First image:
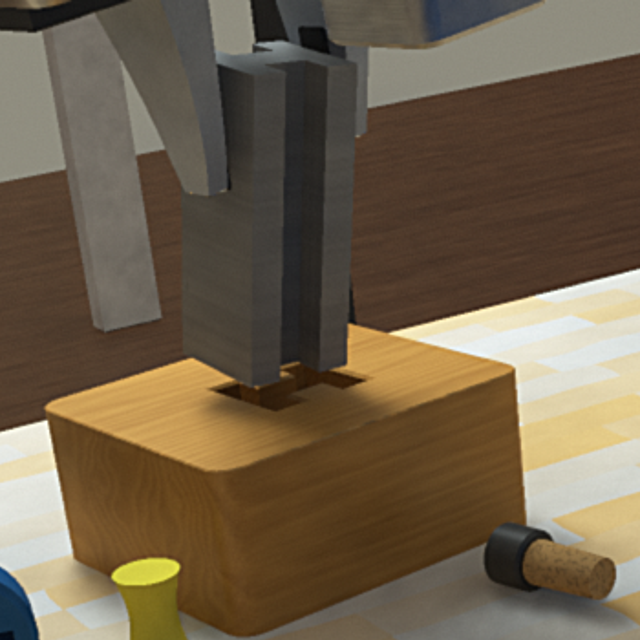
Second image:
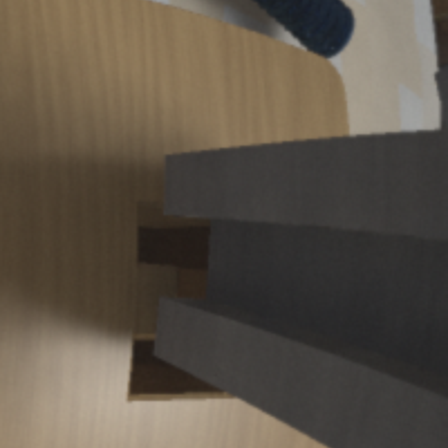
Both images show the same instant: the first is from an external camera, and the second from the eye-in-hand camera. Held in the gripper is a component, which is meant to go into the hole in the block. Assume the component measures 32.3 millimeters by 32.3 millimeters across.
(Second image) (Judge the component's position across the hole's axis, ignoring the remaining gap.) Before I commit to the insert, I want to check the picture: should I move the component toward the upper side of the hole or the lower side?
Move it toward the lower side in the picture.
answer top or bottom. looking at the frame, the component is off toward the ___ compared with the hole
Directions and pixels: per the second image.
top
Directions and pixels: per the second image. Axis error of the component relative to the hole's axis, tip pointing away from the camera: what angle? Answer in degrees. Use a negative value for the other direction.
+7.5
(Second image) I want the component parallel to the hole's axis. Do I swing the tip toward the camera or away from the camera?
Toward
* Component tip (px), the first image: [264, 359]
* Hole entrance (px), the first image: [290, 383]
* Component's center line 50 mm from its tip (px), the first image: [267, 176]
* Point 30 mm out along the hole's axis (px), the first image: [276, 277]
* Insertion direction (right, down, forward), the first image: [0.10, 0.89, 0.45]
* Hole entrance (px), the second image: [206, 304]
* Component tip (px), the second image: [238, 261]
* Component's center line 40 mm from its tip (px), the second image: [407, 295]
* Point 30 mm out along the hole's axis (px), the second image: [327, 320]
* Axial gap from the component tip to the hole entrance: 9.2 mm
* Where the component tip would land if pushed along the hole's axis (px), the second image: [205, 260]
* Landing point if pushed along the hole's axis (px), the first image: [268, 391]
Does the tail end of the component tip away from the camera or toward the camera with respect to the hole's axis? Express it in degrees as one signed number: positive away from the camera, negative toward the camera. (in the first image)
-3.6
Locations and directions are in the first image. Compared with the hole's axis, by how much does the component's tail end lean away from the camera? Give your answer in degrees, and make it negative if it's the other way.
-3.6
